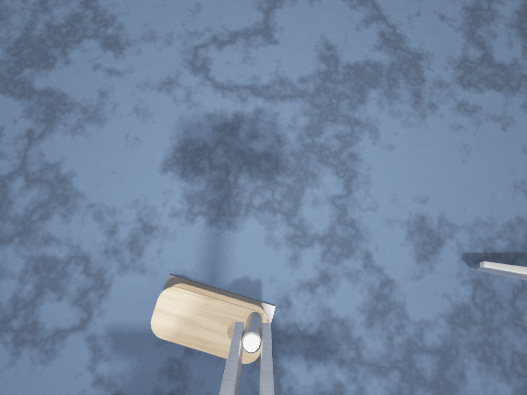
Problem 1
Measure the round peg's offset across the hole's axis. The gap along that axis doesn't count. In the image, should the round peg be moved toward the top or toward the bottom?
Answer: Bottom

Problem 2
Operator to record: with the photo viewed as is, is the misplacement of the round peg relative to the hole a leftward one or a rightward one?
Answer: Rightward

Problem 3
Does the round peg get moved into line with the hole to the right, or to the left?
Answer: left
